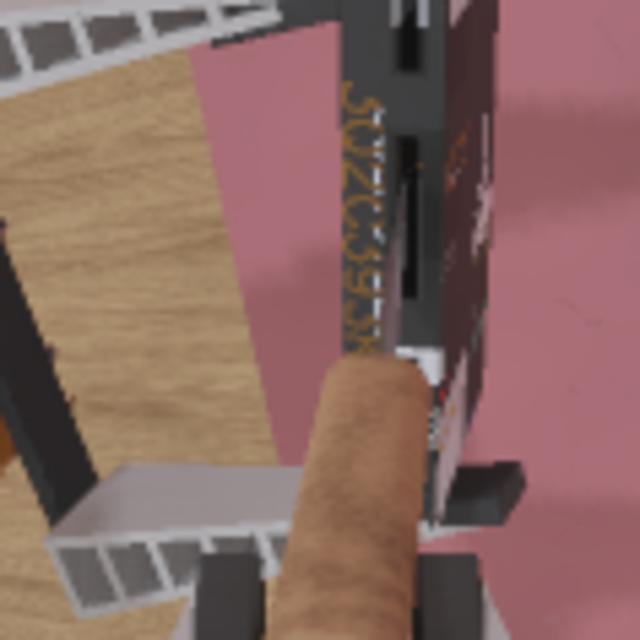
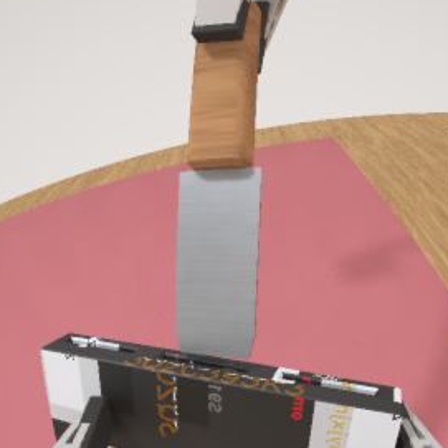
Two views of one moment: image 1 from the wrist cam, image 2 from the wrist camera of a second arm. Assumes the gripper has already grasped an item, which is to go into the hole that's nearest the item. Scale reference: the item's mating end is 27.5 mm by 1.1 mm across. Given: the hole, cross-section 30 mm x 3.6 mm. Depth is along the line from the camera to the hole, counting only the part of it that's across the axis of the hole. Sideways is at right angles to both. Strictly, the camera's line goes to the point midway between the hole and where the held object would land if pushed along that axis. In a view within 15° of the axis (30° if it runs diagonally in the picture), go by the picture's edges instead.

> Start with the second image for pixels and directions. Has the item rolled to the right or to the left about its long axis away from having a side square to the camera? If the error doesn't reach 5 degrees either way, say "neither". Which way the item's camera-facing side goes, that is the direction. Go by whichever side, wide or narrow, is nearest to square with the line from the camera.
Left

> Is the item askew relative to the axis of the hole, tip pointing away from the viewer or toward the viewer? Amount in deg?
Toward, 9.5 degrees

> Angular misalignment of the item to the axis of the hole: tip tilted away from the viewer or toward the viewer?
Toward

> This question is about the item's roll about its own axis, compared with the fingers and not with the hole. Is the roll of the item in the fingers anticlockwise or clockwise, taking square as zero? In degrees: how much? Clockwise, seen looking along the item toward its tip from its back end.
Clockwise, 2.8 degrees

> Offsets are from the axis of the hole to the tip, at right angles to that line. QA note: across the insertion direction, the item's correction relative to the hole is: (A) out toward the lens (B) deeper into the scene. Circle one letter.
B
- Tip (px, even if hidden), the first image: (402, 249)
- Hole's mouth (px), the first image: (406, 223)
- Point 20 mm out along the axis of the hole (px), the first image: (380, 273)
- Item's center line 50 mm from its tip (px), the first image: (381, 383)
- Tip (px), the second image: (213, 355)
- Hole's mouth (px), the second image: (203, 362)
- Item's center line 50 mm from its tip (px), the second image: (218, 199)
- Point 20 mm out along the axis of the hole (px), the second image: (204, 303)
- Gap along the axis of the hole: 0.0029 m
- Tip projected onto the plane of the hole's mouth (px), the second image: (213, 364)
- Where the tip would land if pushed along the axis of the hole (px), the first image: (405, 242)
